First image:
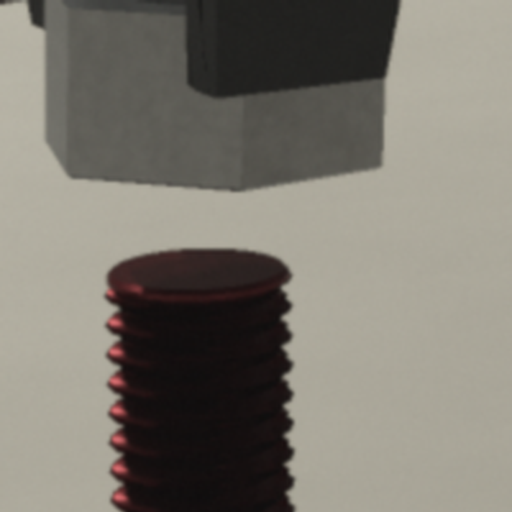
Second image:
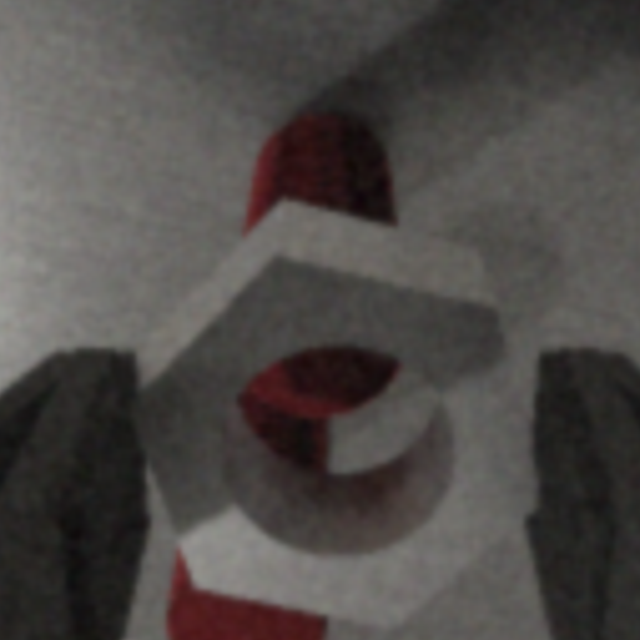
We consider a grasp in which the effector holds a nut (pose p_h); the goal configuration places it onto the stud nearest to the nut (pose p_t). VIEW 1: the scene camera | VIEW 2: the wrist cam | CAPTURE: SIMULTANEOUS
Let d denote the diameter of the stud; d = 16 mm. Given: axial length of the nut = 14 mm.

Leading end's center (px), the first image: (210, 156)
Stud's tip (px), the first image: (197, 268)
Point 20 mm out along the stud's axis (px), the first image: (192, 29)
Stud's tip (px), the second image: (318, 338)
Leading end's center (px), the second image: (337, 379)
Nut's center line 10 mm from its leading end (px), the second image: (338, 433)
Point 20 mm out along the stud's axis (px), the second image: (315, 449)
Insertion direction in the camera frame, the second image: [0.00, -0.50, 0.86]
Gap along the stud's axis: 10 mm
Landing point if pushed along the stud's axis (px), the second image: (337, 331)
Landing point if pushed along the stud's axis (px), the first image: (212, 271)
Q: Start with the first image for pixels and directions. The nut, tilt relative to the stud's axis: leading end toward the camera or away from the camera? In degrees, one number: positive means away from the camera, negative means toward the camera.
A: -1
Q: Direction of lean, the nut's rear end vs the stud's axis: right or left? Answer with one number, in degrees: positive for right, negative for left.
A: 2
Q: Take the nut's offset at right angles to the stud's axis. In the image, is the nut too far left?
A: No
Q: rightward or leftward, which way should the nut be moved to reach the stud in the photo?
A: leftward
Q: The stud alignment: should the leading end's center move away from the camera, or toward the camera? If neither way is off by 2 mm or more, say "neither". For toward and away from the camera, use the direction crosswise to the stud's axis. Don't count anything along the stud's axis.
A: neither
